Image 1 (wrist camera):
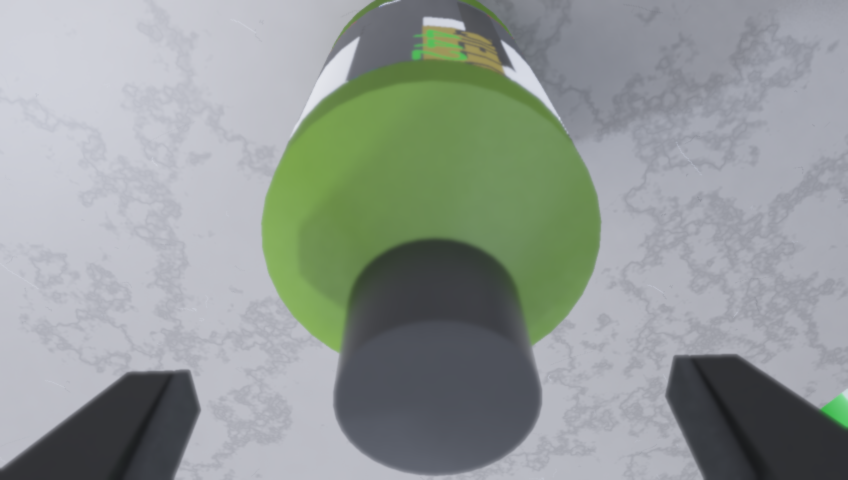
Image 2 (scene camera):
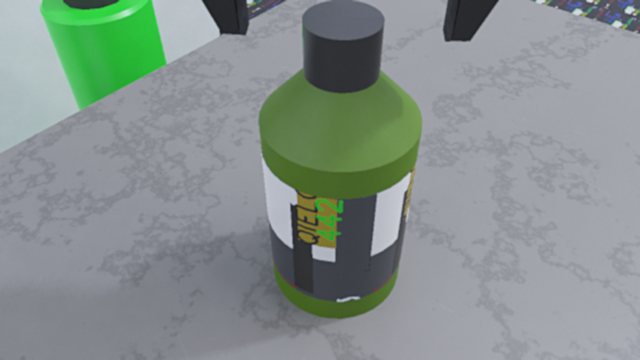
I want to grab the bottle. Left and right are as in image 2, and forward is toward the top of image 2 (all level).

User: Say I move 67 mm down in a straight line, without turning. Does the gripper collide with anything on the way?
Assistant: Yes.
